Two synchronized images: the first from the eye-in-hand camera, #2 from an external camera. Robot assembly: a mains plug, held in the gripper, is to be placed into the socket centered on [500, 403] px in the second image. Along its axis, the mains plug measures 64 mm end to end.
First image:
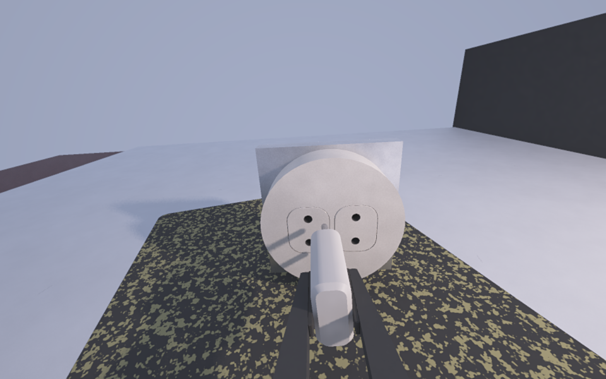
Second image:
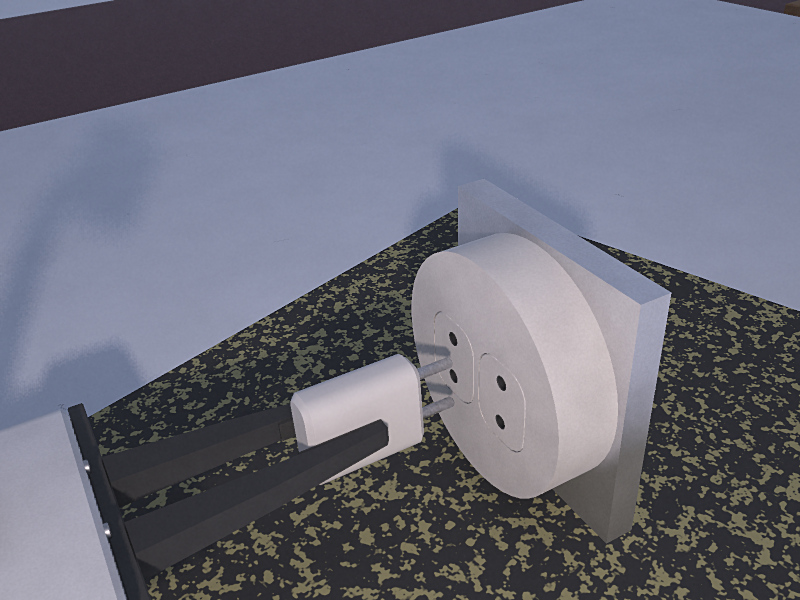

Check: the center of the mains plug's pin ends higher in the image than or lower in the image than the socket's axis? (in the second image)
higher

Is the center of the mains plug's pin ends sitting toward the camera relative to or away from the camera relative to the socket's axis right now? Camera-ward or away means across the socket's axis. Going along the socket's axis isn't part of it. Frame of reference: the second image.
away

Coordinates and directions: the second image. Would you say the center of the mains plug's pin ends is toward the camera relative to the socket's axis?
no

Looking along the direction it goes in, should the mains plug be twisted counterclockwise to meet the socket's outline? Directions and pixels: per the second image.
No.

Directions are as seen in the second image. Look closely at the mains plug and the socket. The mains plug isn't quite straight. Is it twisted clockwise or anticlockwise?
anticlockwise
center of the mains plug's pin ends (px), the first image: (325, 238)
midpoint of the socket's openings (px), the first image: (355, 229)
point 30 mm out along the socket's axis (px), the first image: (364, 256)
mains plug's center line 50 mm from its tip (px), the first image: (330, 295)
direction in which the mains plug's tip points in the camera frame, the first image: [0.02, -0.37, 0.93]
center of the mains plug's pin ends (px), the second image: (451, 381)
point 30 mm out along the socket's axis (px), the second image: (432, 432)
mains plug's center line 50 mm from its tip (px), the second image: (336, 427)
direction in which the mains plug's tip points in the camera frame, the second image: [0.87, -0.30, 0.39]
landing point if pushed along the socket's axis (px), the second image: (468, 374)
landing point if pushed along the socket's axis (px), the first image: (324, 231)
